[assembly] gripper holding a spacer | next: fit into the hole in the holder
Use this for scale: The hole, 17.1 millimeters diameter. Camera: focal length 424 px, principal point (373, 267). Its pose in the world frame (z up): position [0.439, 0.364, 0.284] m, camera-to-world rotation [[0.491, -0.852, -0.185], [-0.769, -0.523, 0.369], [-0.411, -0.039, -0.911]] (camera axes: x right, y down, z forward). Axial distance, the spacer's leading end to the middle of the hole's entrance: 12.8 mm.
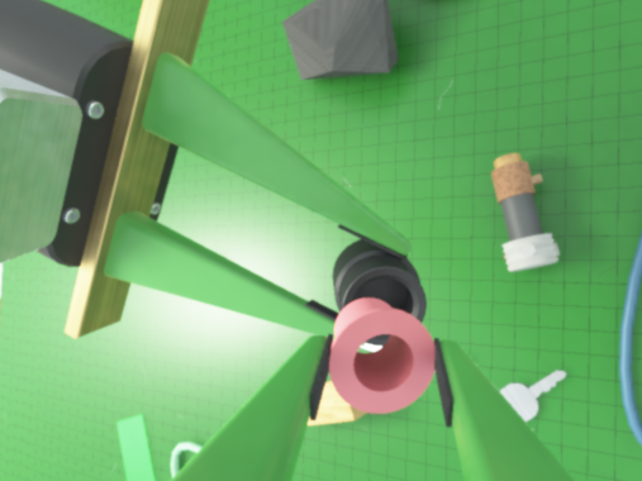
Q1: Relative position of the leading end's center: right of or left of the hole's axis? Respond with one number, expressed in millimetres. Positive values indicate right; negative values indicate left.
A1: -6
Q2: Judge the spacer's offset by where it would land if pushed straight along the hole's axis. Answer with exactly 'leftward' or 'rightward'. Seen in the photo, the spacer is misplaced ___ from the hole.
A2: leftward
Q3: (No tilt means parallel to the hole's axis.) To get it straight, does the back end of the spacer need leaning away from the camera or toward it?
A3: Away from the camera
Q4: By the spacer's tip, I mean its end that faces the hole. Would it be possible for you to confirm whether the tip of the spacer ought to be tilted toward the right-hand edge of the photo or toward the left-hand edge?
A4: It ought to be tilted toward the right-hand edge.
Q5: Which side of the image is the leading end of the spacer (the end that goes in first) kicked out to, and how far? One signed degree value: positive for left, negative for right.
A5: 4°
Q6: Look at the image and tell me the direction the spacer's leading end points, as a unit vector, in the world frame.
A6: [-0.11, 0.59, -0.80]
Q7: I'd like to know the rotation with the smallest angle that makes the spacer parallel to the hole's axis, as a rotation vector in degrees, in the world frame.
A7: [0, -5, -4]
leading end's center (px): (367, 329)
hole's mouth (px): (385, 308)
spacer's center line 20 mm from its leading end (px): (382, 360)
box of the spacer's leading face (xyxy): [334, 297, 398, 360]
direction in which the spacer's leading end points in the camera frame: [-0.18, -0.19, 0.97]
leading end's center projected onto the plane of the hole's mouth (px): (361, 310)
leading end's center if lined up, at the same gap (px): (392, 326)
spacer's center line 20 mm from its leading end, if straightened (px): (378, 369)
